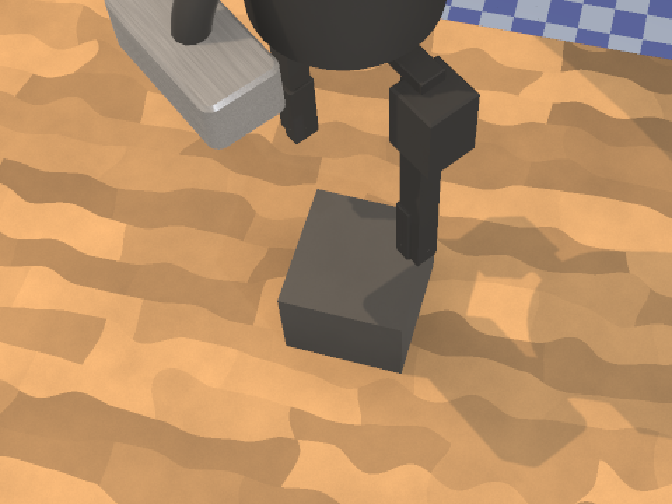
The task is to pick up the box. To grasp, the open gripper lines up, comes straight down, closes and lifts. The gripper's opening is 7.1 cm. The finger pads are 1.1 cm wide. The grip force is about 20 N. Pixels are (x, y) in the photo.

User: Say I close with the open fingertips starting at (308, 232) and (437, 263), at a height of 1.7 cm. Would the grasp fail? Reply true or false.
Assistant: false
